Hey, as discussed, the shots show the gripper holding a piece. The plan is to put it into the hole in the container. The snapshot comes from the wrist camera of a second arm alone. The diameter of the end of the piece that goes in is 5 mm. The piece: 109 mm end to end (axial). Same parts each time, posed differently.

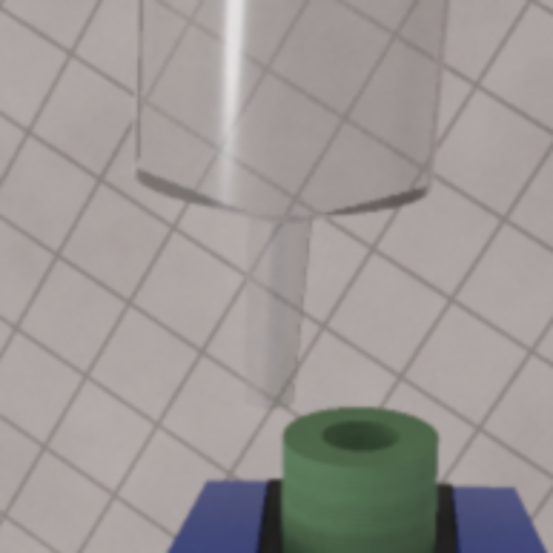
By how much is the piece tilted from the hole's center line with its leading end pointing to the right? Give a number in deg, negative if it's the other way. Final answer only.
-3.2
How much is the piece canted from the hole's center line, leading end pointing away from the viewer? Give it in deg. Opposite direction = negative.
0.1
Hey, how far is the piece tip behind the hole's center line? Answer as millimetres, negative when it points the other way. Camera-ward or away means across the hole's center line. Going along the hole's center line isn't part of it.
7
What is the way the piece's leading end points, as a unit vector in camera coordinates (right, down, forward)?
[-0.04, 0.92, 0.38]

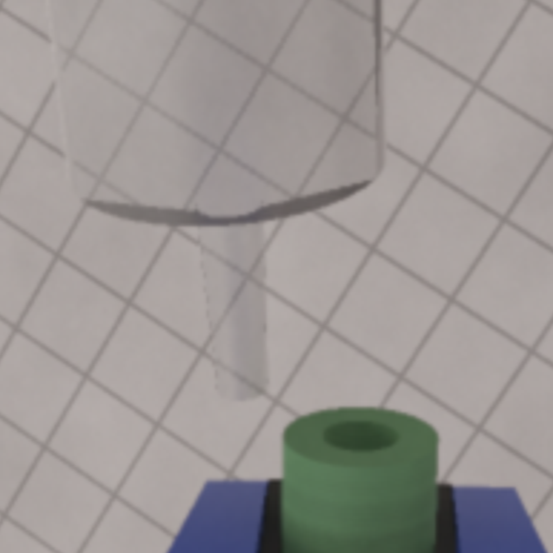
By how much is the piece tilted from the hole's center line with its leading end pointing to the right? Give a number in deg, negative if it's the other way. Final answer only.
2.8
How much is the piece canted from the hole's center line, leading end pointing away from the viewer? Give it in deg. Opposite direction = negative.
7.7
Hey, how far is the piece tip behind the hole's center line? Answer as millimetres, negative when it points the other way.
2
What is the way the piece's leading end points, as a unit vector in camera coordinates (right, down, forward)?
[0.08, 0.87, 0.49]

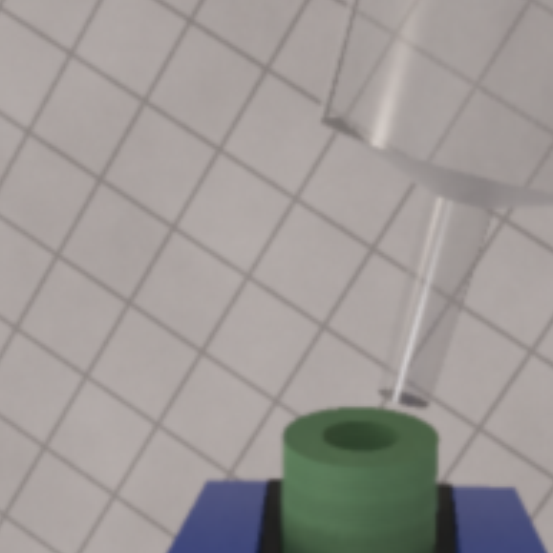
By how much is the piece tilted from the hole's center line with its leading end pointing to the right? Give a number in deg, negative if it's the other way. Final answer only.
-13.9
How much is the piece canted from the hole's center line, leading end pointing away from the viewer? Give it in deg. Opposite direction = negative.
-6.9
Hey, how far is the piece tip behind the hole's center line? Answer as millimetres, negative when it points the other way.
-1
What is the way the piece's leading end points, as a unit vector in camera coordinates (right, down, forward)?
[-0.23, 0.93, 0.28]

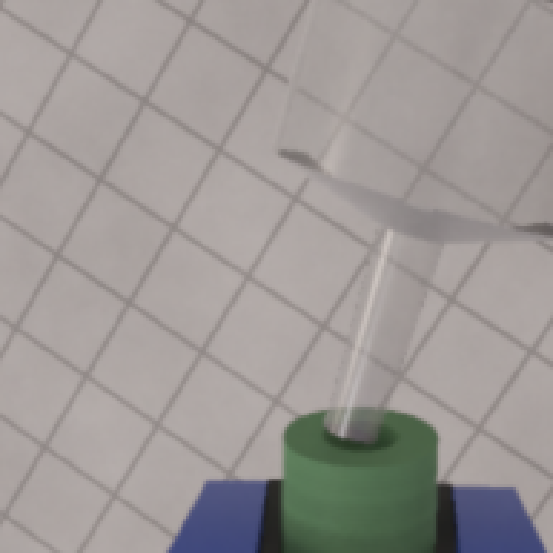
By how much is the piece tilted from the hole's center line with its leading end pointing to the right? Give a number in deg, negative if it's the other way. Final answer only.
-15.5
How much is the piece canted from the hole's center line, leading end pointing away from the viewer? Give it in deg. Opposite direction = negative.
-9.6
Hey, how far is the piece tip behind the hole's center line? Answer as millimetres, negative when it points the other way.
-3
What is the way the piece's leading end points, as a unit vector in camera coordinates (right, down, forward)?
[-0.26, 0.94, 0.24]

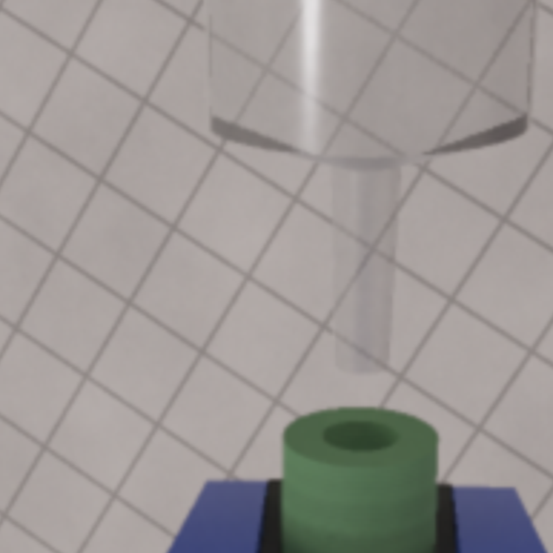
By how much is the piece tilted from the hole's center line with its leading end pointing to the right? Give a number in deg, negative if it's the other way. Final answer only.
0.0
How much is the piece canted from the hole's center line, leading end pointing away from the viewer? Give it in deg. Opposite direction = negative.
0.0
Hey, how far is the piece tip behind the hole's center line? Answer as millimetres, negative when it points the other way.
0
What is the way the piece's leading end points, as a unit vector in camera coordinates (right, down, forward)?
[0.02, 0.93, 0.38]

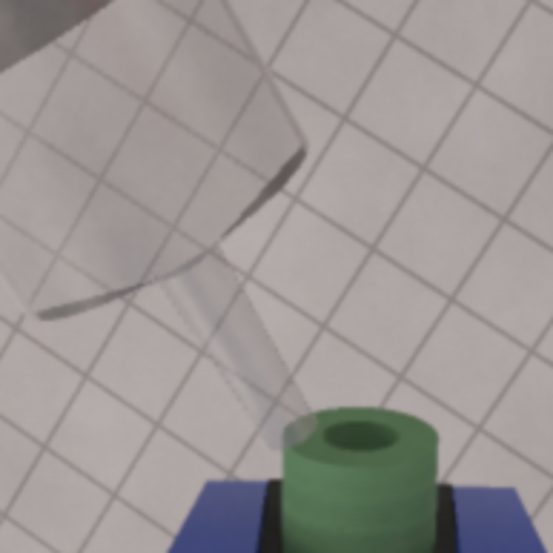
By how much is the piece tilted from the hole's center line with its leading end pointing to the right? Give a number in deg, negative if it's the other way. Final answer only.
29.0
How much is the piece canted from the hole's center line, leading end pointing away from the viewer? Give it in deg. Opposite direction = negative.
4.2
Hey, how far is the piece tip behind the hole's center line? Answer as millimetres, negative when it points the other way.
-6
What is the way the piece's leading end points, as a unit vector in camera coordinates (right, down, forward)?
[0.51, 0.79, 0.34]

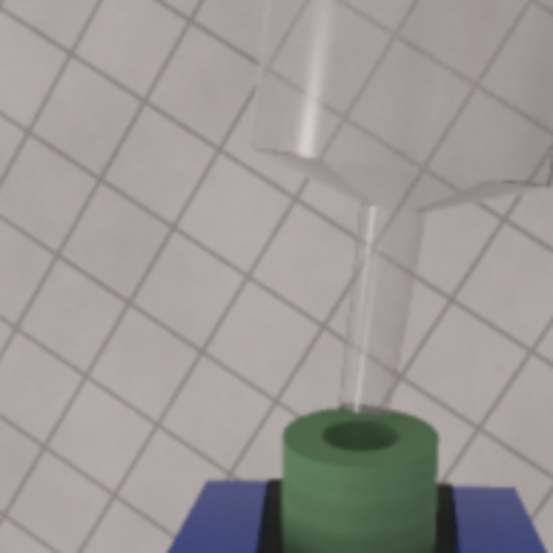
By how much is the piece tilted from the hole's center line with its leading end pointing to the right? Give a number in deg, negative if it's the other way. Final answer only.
-6.9
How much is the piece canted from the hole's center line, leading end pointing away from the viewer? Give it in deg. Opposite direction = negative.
-12.4
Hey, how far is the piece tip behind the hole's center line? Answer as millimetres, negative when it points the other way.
1
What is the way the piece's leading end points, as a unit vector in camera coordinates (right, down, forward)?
[-0.12, 0.98, 0.18]

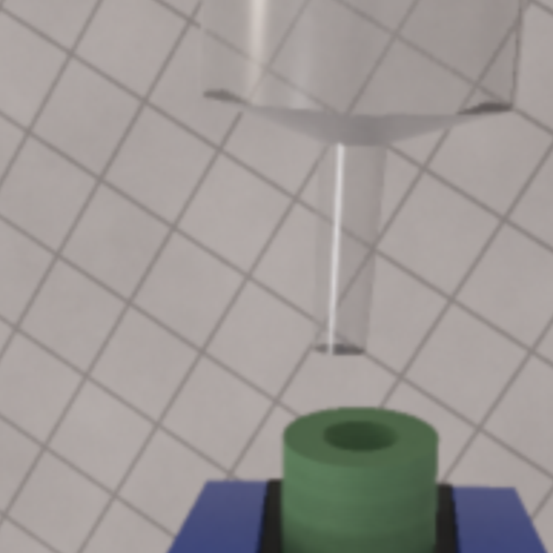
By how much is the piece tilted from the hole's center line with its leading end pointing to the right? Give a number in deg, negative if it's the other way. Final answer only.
-2.7
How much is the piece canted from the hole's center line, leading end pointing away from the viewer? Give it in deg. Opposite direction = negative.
-7.1
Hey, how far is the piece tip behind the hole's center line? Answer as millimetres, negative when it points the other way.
0
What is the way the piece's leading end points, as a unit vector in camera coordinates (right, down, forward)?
[-0.04, 0.96, 0.26]
